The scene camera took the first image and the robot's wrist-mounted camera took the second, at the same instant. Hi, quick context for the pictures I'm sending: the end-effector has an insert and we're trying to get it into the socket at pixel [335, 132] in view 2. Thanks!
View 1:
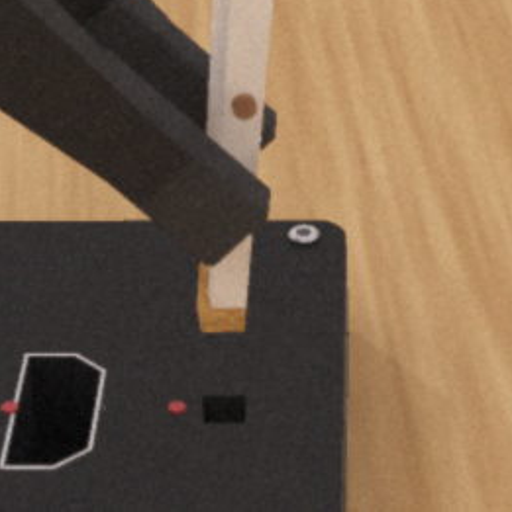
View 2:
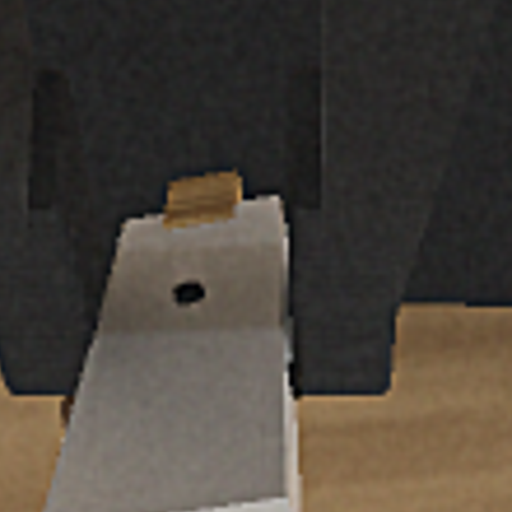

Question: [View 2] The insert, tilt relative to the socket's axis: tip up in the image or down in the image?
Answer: Up

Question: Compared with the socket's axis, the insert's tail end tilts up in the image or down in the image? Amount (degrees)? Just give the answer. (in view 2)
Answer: Down, 6°

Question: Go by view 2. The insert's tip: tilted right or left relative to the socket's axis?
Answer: Left

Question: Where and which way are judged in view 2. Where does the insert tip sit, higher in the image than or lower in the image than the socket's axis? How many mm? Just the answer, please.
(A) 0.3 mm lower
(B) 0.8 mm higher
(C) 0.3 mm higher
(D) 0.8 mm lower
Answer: D

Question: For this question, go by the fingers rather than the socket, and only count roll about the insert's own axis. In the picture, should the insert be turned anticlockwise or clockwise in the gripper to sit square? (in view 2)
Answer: clockwise

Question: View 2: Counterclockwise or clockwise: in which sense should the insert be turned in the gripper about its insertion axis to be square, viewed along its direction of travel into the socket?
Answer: Clockwise

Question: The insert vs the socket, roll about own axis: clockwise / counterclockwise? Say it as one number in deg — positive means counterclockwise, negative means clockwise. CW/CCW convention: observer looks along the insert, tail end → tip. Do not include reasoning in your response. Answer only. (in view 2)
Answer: +10

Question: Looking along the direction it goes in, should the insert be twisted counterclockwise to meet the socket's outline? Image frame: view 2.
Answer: No.
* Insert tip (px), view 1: (220, 320)
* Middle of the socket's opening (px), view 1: (223, 409)
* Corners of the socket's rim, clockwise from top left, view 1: (202, 395), (246, 395), (244, 422), (199, 422)
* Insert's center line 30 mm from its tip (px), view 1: (236, 75)
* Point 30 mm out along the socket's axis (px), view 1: (211, 188)
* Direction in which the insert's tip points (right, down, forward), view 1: [-0.06, 0.92, 0.40]
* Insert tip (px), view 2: (210, 206)
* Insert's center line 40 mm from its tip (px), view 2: (178, 487)
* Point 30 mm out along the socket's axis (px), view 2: (313, 249)
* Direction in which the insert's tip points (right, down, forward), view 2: [0.00, -0.50, 0.86]
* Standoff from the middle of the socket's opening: 17.8 mm
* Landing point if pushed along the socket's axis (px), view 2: (233, 141)
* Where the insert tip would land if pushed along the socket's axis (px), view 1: (226, 451)
